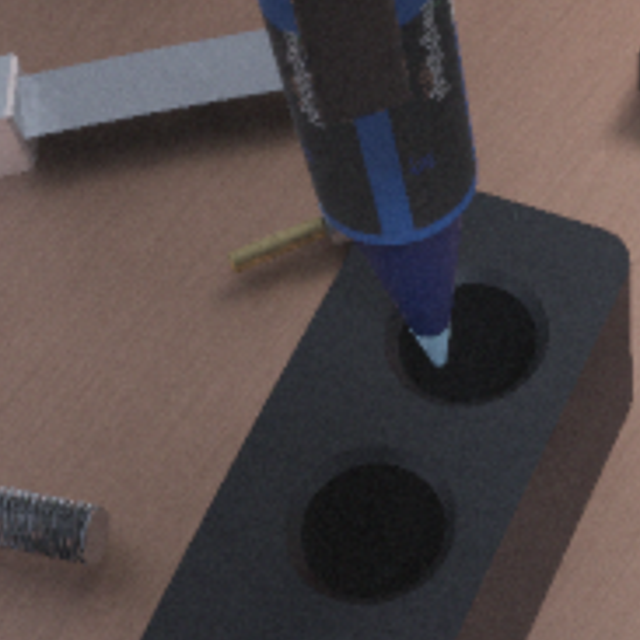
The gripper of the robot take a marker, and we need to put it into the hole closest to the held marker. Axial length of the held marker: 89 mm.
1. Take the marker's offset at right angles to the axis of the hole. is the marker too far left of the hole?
yes
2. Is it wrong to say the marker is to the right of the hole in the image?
Yes
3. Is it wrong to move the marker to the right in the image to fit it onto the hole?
No
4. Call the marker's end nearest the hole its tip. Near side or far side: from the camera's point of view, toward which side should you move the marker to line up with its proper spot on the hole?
Far side
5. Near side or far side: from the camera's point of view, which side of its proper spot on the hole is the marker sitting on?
Near side
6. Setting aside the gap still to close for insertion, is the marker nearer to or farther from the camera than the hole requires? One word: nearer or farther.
nearer
